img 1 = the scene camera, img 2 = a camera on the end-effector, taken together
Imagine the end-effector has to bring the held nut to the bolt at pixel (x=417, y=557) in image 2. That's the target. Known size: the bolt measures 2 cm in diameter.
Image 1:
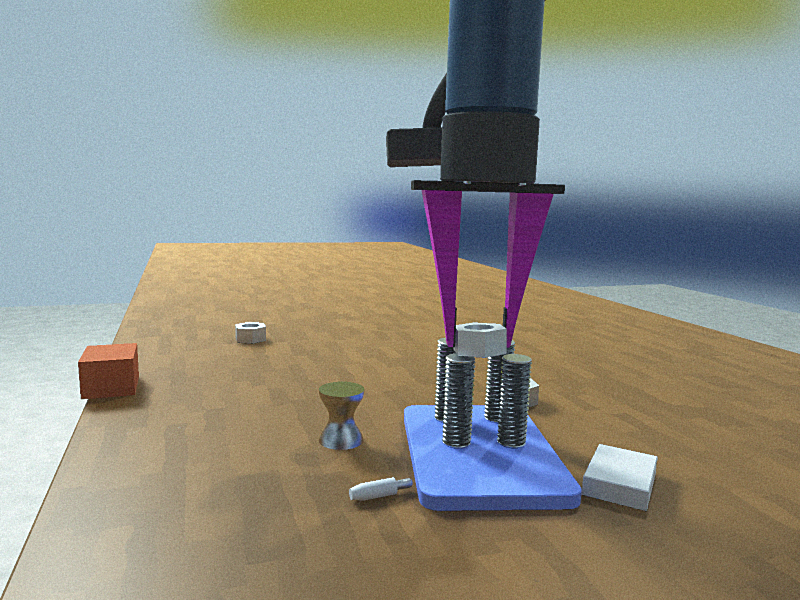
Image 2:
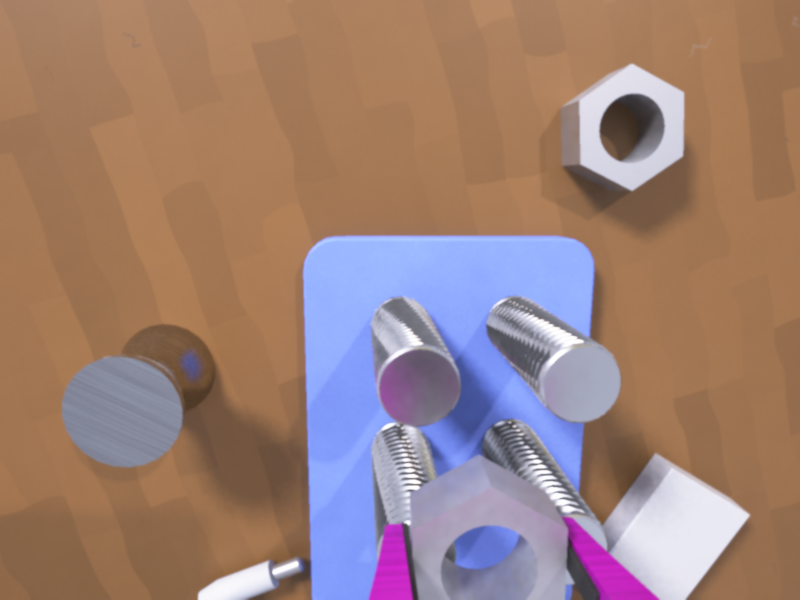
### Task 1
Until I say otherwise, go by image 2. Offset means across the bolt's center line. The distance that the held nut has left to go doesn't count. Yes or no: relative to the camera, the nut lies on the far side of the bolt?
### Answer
No

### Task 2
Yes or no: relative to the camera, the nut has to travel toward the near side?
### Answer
No

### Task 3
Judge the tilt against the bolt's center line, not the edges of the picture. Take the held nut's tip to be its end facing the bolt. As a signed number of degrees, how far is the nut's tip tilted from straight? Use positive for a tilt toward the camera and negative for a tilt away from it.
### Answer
-4°

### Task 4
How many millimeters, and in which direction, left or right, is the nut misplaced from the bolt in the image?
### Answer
15 mm, right

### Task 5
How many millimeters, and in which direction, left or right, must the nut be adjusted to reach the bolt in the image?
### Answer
15 mm, left

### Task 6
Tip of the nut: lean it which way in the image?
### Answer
Left

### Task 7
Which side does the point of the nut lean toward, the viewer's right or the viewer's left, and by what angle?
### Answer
The viewer's right, 2°
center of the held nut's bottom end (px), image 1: (479, 351)
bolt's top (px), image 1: (460, 357)
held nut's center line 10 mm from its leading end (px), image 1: (479, 337)
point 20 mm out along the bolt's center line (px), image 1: (462, 327)
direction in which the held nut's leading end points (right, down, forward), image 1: [0.02, 0.99, 0.13]
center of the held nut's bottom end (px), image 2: (477, 528)
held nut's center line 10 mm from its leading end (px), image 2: (483, 552)
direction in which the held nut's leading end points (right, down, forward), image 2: [-0.02, -0.13, 0.99]
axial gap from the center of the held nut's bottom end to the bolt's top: 1 mm
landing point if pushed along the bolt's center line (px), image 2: (475, 525)
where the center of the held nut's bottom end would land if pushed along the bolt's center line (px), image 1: (479, 354)
